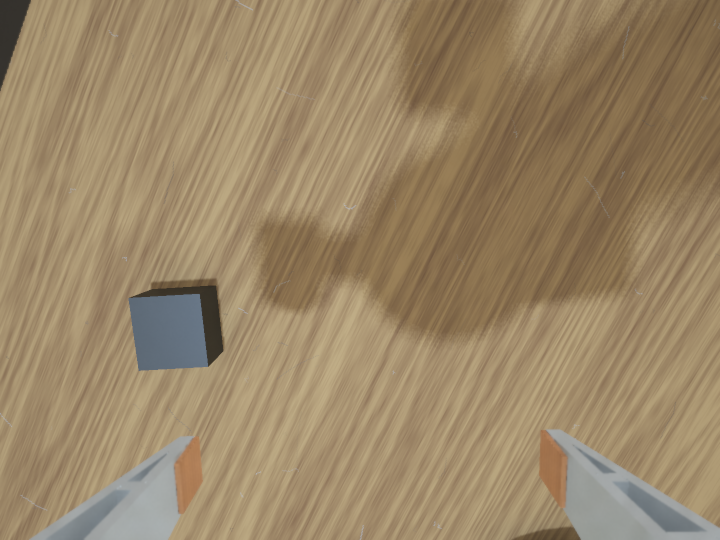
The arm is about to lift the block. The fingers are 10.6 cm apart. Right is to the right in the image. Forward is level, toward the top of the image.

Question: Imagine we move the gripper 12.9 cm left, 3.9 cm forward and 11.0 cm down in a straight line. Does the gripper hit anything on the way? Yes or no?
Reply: No
